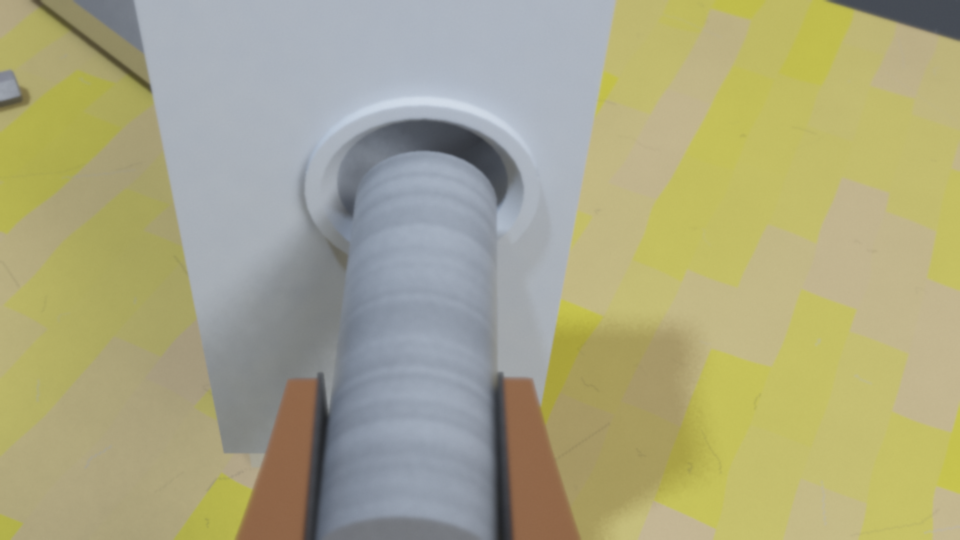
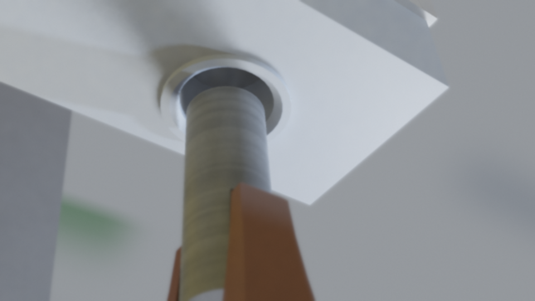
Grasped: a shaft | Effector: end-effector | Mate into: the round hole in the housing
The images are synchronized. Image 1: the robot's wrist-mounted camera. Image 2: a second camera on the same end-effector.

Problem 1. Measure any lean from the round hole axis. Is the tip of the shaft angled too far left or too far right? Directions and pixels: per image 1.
Too far right

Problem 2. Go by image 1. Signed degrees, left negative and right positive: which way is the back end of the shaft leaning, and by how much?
-2°

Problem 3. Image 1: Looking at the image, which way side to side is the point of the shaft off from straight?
Right
